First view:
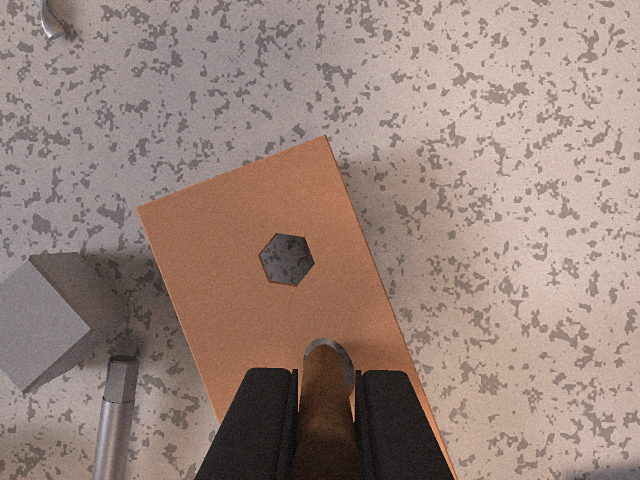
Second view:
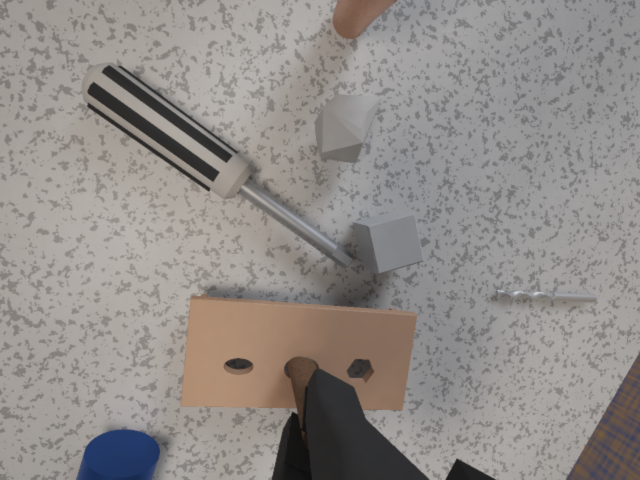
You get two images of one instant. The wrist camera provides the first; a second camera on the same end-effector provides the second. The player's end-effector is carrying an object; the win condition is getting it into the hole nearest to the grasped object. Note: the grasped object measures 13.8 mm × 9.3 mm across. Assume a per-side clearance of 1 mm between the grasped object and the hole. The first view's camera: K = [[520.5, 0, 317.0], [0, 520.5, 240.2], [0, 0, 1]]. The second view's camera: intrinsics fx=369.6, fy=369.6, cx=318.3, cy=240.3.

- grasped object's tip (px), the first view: [323, 374]
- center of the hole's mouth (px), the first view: [329, 370]
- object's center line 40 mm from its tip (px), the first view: [325, 446]
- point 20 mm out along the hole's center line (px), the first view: [331, 397]
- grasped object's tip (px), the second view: [302, 367]
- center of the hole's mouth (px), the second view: [301, 369]
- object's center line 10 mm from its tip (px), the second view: [305, 378]
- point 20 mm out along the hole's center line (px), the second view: [308, 392]
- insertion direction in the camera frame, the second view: [-0.18, -0.12, 0.98]
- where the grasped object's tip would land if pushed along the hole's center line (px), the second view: [302, 365]
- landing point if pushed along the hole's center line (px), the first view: [323, 372]
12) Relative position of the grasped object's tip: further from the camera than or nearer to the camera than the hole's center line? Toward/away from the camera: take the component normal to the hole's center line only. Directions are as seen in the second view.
nearer
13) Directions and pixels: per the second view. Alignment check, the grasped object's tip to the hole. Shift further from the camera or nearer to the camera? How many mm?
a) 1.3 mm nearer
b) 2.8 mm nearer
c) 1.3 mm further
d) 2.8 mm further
c
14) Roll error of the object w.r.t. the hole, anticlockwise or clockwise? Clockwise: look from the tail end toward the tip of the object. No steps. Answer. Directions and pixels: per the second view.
clockwise
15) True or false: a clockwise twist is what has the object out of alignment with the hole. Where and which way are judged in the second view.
True
